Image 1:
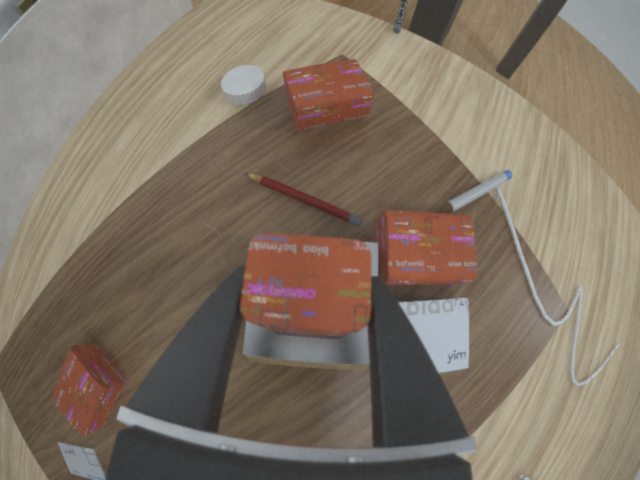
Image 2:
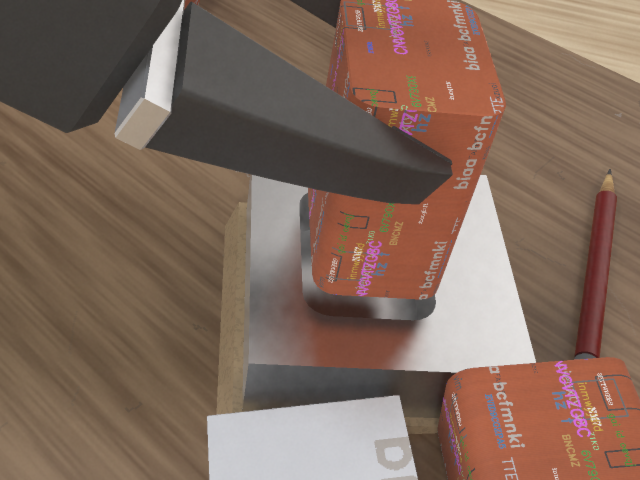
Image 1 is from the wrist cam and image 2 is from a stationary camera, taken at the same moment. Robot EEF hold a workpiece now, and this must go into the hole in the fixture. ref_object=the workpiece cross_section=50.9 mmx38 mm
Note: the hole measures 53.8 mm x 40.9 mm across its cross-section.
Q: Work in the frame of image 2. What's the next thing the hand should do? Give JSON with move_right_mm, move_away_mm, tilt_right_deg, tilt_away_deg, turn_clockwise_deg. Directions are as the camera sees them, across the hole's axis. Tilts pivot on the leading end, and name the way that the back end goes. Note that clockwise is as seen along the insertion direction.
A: {"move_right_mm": -0.3, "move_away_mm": -0.1, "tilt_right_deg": 0, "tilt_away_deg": 0, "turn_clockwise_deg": 0}
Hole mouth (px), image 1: (309, 306)
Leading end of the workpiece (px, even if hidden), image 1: (309, 304)
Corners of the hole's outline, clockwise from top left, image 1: (272, 272), (351, 278), (348, 339), (265, 333)
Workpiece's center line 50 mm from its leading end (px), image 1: (307, 289)
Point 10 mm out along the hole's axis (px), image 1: (309, 304)
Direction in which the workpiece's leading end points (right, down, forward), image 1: [-0.02, 0.35, 0.94]
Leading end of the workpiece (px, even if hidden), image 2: (370, 234)
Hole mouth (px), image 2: (364, 250)
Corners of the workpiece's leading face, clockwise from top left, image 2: (308, 176), (418, 184), (439, 300), (314, 293)
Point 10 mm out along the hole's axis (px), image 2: (370, 229)
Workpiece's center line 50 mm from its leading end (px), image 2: (404, 106)
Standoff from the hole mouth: 7 mm
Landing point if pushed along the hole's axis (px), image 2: (366, 250)
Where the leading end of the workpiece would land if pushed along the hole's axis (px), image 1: (309, 305)
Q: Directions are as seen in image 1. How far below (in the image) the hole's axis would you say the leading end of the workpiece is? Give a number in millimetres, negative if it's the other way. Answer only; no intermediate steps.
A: 0
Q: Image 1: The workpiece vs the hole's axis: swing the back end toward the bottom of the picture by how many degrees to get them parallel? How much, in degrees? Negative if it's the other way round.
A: 0
